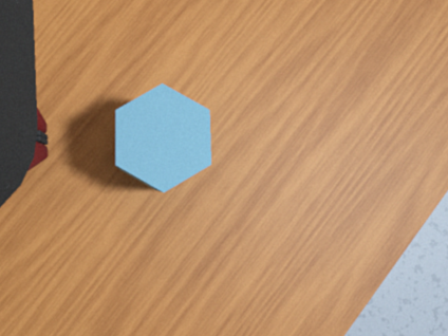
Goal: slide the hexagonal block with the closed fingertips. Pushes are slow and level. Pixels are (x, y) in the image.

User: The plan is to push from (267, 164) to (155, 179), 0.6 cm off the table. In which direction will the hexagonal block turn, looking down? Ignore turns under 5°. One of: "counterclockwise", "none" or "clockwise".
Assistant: clockwise

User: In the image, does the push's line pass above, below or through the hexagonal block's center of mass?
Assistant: Below it

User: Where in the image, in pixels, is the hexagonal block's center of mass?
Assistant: (158, 141)
